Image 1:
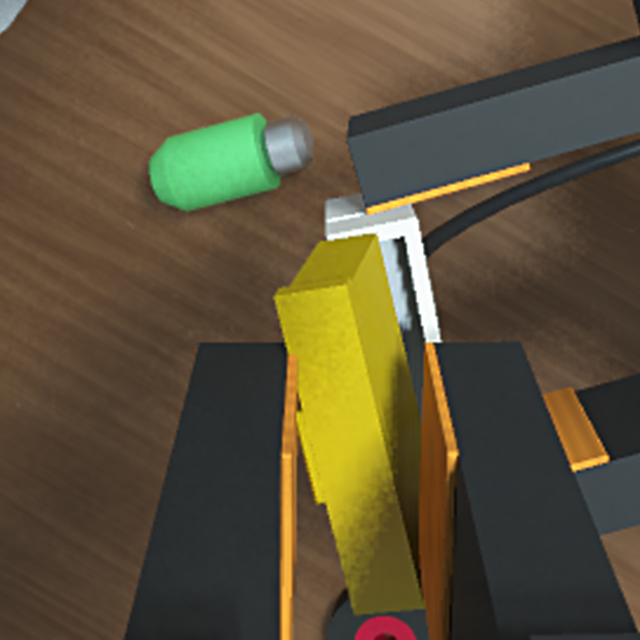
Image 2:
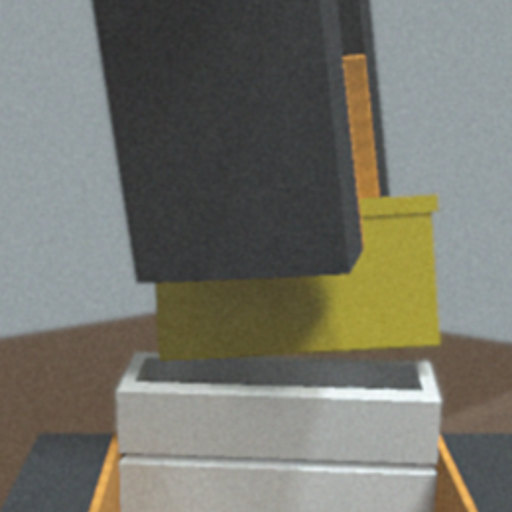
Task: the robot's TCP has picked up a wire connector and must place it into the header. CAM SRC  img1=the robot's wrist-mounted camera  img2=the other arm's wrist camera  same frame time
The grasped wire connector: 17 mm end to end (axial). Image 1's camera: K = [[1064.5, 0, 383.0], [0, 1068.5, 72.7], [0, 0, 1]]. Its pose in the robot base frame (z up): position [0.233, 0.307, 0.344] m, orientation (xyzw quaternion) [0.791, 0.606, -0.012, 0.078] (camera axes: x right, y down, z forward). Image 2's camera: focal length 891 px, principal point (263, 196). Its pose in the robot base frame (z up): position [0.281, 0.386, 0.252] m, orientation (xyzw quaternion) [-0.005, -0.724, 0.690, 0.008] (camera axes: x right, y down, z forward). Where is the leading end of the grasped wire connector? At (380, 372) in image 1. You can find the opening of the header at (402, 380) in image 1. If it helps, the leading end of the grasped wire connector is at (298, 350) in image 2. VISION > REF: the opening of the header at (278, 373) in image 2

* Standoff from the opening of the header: 2.1 mm
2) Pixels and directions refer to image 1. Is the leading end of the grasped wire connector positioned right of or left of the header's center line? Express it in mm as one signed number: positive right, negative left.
-2.2
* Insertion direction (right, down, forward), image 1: [-0.06, -0.06, 1.00]
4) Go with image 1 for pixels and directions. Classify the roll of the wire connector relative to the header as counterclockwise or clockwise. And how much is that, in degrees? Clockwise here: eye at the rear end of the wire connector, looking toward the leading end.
Counterclockwise, 1°
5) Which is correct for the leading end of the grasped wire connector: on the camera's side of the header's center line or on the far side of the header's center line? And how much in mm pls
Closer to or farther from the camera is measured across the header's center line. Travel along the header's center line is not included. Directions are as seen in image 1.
Camera's side, 2.2 mm
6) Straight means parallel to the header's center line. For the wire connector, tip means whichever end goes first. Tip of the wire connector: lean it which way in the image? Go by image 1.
Left
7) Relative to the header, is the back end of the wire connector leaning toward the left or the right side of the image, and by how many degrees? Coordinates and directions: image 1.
Toward the left side, 14 degrees
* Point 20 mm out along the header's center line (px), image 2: (281, 207)
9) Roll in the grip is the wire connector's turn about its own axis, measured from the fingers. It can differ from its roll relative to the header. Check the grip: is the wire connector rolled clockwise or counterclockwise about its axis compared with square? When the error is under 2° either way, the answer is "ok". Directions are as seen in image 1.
Counterclockwise
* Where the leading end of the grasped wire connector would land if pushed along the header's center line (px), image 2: (298, 366)
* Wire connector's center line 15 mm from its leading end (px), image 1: (355, 441)
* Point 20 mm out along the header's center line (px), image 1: (418, 453)
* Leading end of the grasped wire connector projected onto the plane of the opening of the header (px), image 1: (379, 365)
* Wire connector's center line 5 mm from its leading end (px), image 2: (296, 307)
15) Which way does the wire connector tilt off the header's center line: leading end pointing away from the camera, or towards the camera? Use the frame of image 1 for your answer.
Towards
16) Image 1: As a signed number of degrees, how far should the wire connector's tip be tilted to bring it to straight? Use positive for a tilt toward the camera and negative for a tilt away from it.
-5°
